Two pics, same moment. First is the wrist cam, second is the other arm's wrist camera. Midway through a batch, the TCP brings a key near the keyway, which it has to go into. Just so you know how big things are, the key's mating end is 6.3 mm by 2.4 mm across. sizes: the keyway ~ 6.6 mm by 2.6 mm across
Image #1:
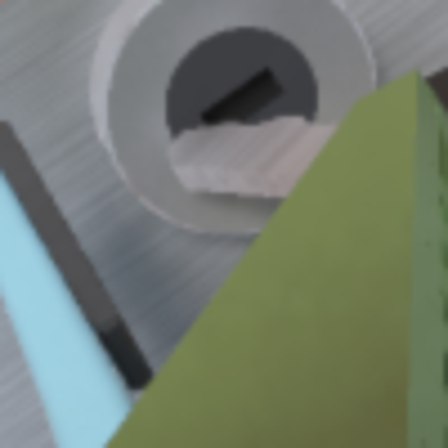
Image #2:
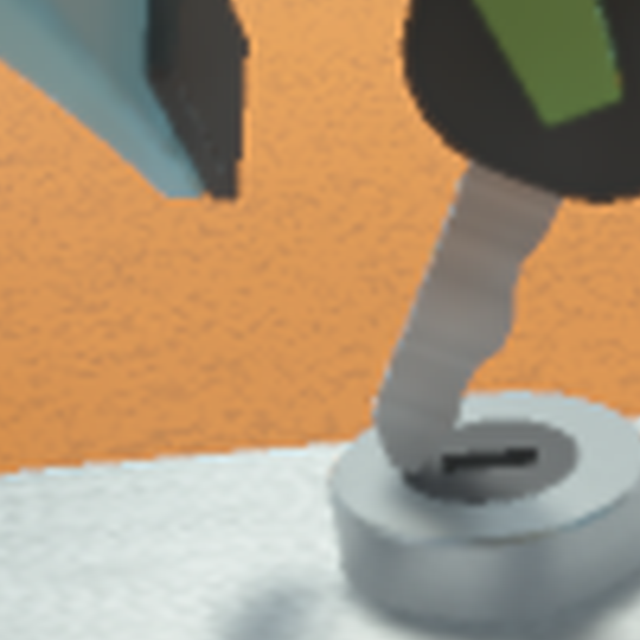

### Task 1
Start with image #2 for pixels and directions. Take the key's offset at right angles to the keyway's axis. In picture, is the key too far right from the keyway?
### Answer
No

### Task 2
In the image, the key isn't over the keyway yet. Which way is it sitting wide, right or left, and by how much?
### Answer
Left, 5.8 mm

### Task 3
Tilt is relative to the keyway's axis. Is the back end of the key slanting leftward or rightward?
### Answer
It slants rightward.

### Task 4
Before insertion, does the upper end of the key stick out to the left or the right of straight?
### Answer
right
